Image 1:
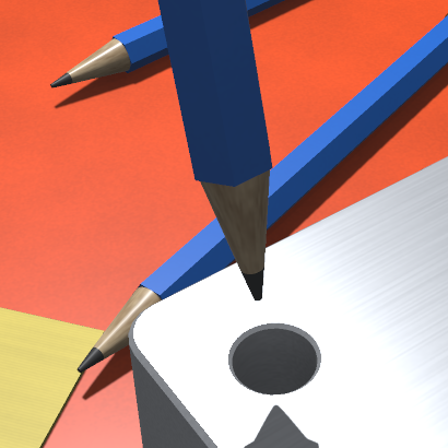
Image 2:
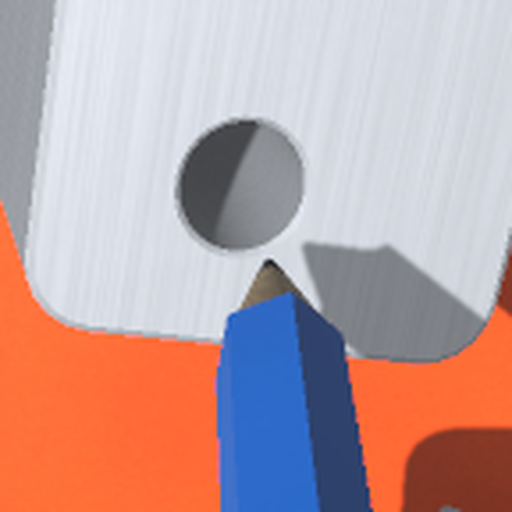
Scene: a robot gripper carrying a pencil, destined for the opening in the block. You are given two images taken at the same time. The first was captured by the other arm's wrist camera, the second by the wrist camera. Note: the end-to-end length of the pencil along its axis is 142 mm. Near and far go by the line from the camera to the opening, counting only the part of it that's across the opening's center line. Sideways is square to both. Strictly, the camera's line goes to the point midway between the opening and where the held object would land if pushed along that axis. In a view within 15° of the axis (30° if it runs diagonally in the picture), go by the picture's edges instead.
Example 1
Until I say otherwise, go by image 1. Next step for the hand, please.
Tilt the pencil's back end 7° right and 7° to the near side, pivoting on its leading end. Move the pencil 1.7 mm right and 1.3 mm to the far side. Then guide it straight in.

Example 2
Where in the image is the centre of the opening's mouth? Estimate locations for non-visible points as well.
(274, 358)

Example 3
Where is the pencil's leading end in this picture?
(258, 298)

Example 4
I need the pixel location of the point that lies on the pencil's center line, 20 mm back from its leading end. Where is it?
(230, 149)

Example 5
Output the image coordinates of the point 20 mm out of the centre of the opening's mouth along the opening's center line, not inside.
(271, 235)

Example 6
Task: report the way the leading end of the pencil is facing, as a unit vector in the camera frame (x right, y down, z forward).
[0.12, 0.85, 0.51]

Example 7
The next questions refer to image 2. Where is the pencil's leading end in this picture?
(269, 264)

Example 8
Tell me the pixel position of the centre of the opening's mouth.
(243, 188)

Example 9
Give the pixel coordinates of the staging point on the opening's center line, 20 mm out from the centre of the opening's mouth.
(297, 274)

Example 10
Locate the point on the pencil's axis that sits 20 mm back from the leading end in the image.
(279, 365)

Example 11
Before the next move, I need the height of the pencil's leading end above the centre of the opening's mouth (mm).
11.6

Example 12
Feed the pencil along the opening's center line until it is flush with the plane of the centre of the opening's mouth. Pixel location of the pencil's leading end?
(239, 215)

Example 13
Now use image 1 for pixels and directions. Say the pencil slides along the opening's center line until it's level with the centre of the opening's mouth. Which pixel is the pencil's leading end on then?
(260, 366)

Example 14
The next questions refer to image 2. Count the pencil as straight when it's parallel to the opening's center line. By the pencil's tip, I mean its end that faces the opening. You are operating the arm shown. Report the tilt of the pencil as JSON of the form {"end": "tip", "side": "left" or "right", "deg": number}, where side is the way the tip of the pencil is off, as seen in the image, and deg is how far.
{"end": "tip", "side": "right", "deg": 8}

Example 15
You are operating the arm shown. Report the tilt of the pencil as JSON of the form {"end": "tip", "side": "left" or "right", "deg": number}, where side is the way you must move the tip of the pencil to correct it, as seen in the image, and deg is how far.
{"end": "tip", "side": "left", "deg": 8}
